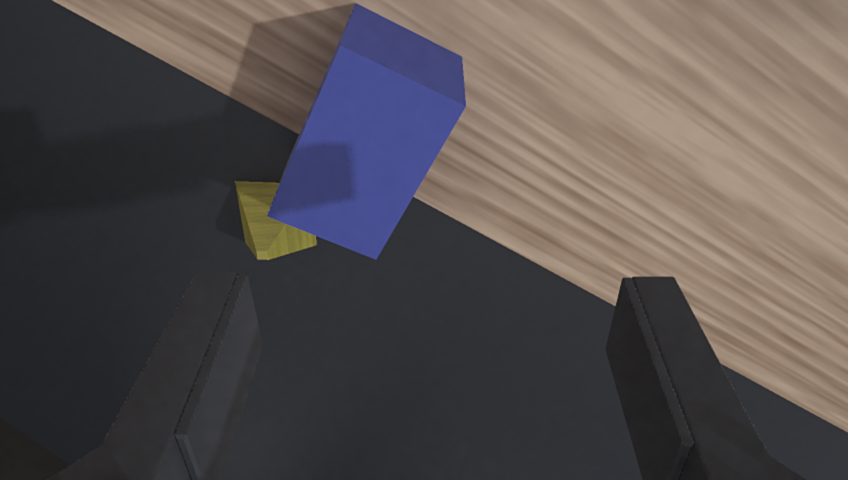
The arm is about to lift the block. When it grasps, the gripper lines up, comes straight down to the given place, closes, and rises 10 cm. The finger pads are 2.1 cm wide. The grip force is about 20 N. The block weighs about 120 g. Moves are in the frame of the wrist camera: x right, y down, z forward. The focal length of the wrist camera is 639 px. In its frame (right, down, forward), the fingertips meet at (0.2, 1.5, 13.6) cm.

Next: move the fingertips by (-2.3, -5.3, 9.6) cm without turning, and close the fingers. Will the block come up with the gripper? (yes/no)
yes

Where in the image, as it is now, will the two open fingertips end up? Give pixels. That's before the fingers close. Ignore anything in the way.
(261, 135) and (470, 136)

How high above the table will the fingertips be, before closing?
2.3 cm
